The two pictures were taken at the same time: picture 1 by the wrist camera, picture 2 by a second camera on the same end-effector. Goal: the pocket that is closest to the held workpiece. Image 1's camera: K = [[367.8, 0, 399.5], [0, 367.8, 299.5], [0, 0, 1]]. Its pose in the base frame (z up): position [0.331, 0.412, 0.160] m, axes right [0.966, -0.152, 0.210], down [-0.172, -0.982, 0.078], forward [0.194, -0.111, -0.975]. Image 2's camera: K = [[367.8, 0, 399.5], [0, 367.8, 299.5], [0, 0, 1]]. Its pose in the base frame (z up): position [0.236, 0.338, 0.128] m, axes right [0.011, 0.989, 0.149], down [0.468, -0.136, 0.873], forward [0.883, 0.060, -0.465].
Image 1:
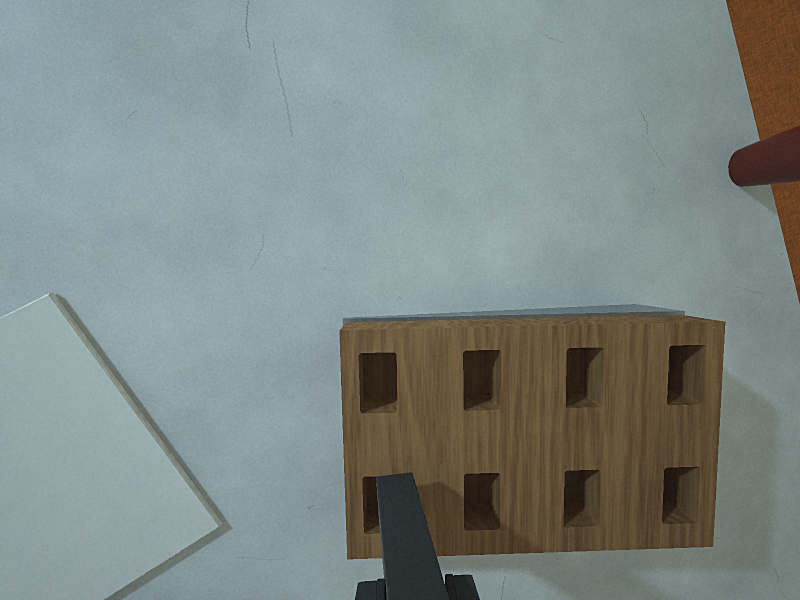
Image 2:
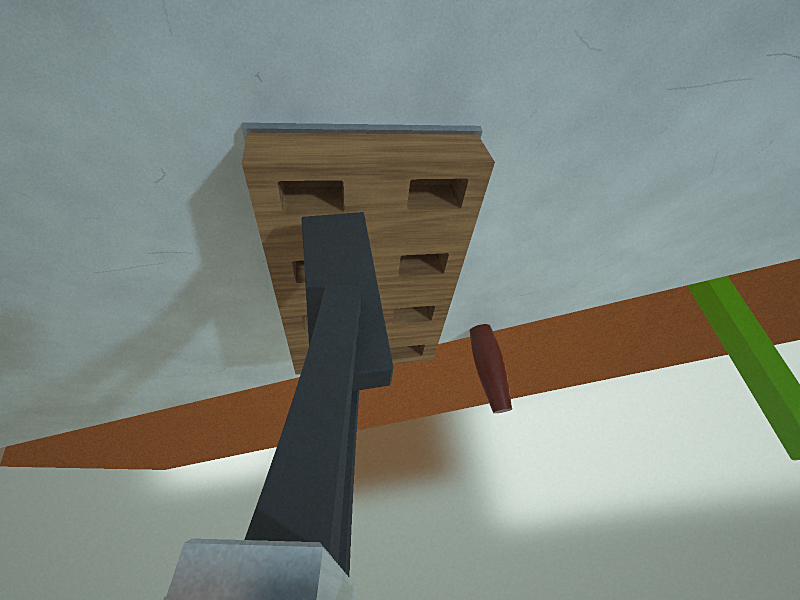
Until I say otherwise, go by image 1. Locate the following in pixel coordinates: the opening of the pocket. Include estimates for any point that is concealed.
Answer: (381, 505)

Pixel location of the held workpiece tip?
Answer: (396, 503)

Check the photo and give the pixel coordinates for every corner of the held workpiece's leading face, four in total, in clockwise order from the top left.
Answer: (377, 477), (410, 473), (414, 528), (381, 533)

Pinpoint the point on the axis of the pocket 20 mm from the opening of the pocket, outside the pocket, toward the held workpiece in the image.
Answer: (379, 543)

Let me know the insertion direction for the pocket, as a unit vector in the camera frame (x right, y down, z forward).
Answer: [-0.02, -0.08, 1.00]

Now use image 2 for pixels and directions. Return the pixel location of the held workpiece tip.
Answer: (334, 226)

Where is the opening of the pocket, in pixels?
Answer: (312, 197)

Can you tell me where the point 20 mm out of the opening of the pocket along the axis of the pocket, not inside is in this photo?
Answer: (313, 232)

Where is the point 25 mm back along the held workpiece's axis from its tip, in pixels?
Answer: (341, 279)

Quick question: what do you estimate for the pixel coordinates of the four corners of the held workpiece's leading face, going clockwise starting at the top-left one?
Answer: (303, 216), (362, 212), (362, 235), (307, 239)

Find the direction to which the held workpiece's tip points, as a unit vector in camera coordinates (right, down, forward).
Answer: [-0.19, -0.82, 0.54]

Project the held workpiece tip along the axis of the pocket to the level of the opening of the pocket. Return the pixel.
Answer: (332, 209)

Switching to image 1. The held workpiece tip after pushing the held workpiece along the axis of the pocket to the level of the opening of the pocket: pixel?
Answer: (396, 486)

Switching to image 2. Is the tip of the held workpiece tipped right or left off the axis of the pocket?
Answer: left

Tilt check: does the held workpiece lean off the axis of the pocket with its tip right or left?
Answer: left

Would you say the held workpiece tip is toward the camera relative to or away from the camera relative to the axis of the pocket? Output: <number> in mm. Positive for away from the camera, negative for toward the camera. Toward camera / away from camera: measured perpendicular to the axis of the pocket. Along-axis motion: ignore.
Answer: 5.7

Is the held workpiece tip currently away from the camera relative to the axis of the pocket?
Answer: yes

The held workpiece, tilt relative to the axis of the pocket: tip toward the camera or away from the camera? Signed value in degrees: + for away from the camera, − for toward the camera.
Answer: -5.6

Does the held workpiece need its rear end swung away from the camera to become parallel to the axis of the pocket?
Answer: no

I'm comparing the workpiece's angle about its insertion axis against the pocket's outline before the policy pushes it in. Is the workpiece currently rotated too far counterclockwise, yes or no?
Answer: Yes.

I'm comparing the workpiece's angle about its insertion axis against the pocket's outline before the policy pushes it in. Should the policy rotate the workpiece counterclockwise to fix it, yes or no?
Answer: No.

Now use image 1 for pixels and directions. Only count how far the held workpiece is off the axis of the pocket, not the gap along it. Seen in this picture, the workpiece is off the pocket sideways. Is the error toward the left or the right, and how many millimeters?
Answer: Toward the right, 5.5 mm

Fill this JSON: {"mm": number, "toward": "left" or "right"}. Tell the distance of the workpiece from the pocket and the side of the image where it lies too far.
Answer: {"mm": 5.5, "toward": "right"}
